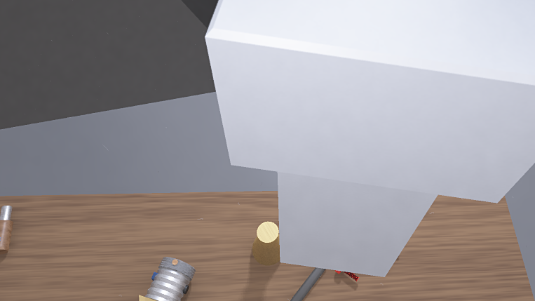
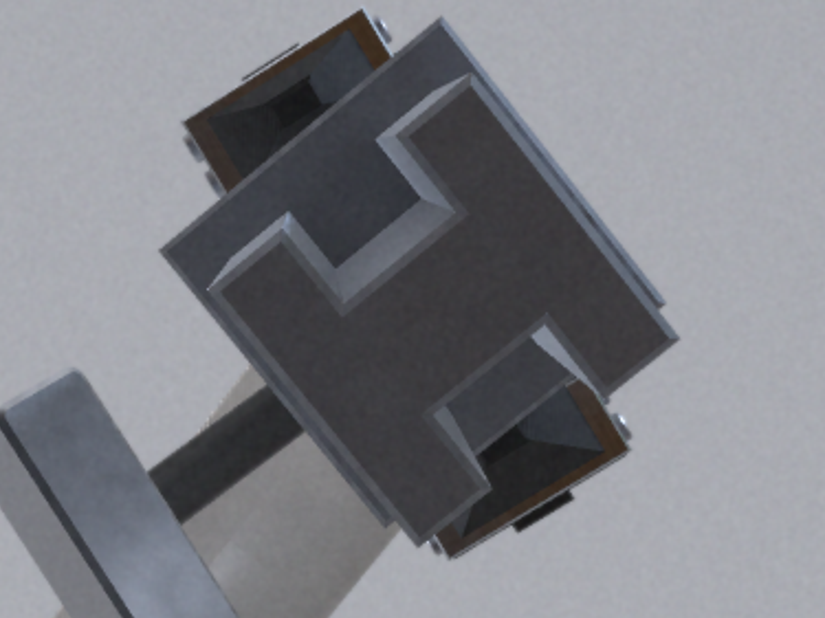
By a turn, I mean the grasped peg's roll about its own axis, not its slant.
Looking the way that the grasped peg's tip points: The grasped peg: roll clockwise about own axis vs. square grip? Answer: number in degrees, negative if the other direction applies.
7.4
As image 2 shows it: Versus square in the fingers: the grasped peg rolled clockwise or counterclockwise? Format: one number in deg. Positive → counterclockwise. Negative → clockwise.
7.4
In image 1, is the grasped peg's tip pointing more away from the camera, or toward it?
away
